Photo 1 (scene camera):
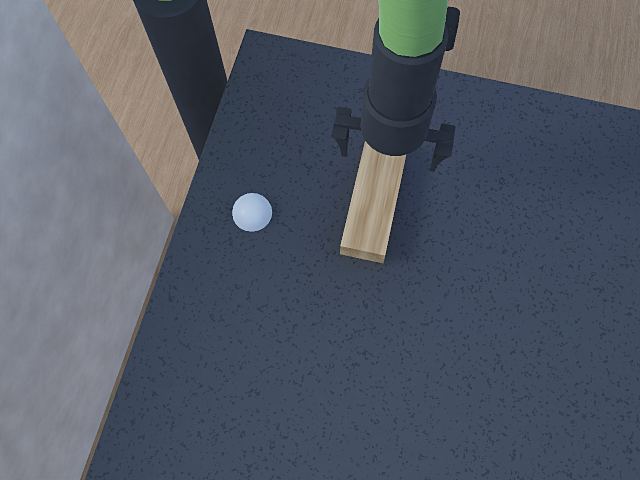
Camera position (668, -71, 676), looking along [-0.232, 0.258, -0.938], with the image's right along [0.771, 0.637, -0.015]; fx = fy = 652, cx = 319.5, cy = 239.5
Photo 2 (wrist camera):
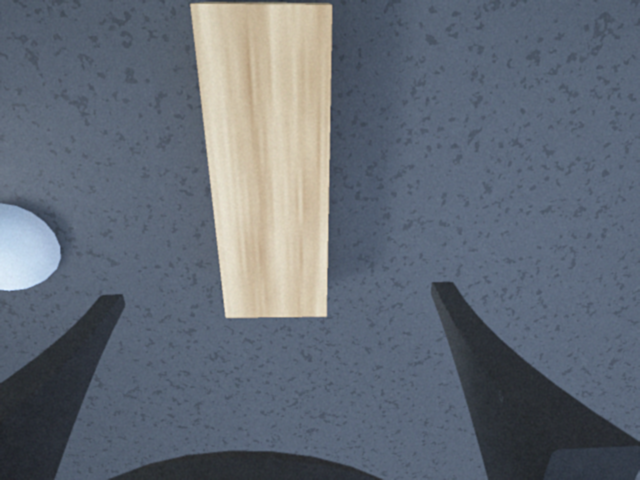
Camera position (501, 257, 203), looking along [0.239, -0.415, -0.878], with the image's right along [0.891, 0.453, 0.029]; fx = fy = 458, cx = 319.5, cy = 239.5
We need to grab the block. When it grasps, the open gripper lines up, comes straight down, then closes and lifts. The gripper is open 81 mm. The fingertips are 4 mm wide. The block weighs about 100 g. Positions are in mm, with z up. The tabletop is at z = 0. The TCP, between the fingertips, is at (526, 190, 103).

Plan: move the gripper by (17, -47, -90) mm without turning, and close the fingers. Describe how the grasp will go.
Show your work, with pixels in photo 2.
Open fingertips: (195, 273) and (361, 267)
Their height above the table: 13 mm
Way in: clear.
The fingers overlap it by 13 mm from their tips.
Width at the pads: 47 mm
Once gripped, the pads press on it head-on.
Weight: about 100 g
Center of mass: (272, 175), 49 mm horizontally from the middle of where it's gripped
The pads can hold that.
Answer: It's held firmly, and lifts cleanly.

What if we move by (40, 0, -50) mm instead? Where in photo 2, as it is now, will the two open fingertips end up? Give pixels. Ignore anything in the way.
(274, 258) and (486, 250)

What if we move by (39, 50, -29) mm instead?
(337, 161) and (610, 152)

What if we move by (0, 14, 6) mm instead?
(130, 273) and (469, 260)
